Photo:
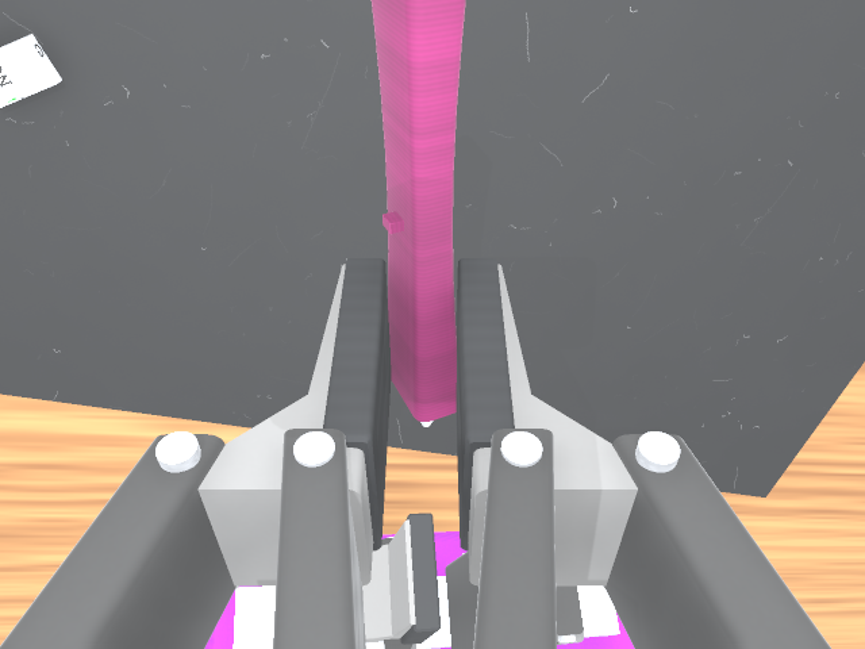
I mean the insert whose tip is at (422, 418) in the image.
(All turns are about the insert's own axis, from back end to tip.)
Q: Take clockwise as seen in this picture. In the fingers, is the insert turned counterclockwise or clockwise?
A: counterclockwise
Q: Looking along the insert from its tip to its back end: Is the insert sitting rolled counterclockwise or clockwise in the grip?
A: clockwise
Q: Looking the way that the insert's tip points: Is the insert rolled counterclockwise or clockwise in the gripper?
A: counterclockwise
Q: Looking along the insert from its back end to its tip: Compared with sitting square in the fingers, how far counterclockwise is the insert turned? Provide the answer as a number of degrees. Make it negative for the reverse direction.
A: 25
